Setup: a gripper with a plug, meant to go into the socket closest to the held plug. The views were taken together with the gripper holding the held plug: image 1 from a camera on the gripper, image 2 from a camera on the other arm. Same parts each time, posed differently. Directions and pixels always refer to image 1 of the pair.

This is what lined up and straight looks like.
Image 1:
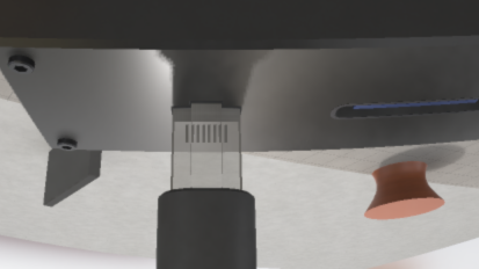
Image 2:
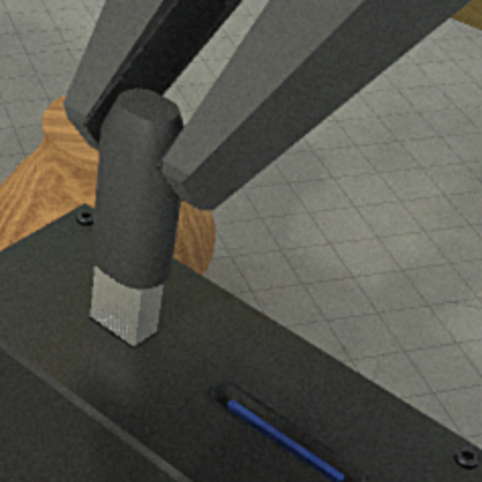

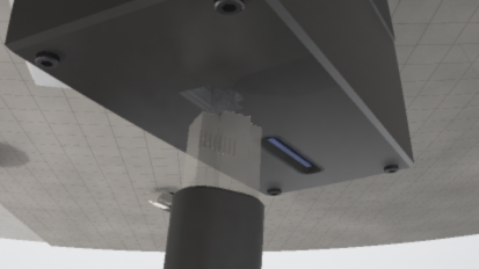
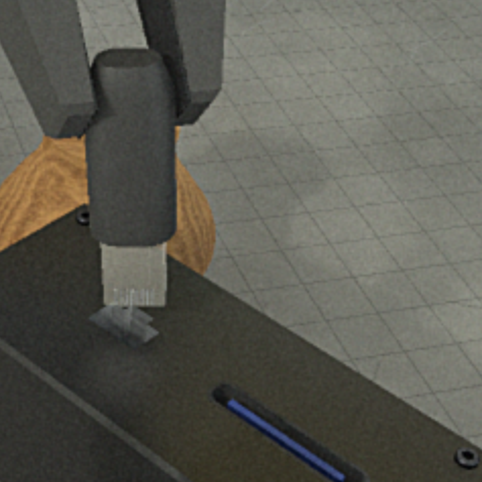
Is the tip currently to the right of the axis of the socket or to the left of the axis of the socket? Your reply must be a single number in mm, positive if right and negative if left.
+3
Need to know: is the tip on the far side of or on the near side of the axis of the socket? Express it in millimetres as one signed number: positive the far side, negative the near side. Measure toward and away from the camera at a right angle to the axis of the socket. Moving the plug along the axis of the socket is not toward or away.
-1
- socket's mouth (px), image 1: (211, 100)
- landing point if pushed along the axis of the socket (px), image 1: (225, 97)
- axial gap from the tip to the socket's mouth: 6 mm

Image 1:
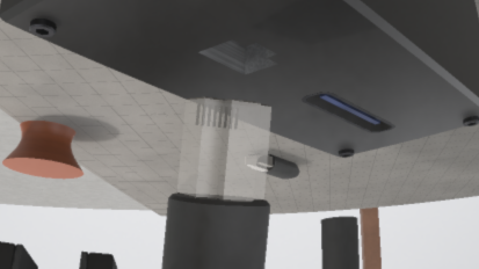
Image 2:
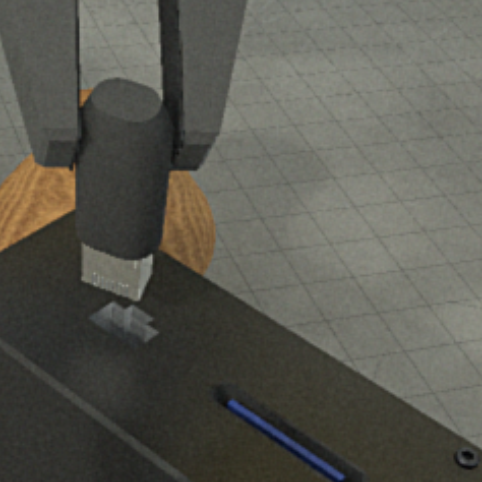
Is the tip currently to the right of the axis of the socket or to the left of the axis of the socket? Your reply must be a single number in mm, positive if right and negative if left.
-2
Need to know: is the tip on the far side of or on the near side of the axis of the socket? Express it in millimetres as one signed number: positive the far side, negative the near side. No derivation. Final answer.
-3
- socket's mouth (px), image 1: (238, 58)
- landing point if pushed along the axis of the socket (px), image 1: (228, 49)
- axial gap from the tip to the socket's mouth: 9 mm

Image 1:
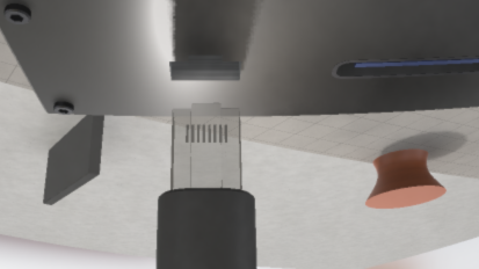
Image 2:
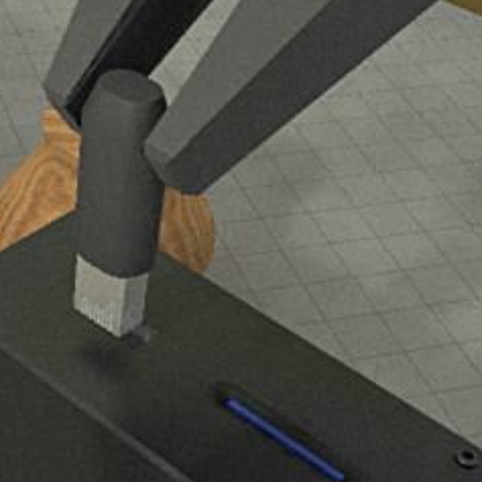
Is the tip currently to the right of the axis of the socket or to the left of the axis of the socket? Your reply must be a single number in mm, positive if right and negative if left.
0
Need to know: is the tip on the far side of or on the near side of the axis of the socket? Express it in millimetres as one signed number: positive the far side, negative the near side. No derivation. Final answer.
+5
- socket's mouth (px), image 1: (205, 71)
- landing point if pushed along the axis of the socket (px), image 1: (206, 84)
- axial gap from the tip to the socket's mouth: 6 mm
